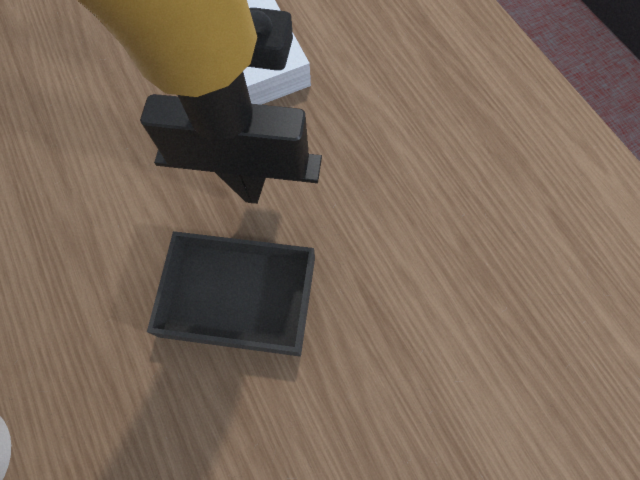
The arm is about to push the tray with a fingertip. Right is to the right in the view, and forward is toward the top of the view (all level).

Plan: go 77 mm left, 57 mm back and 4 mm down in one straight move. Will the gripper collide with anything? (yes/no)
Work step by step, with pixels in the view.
Path of the gripper's tip: (252, 199) to (167, 258)
Height above the table: 23 mm to 20 mm
After 57 mm, a finger hits the tray at (198, 234).
Answer: yes
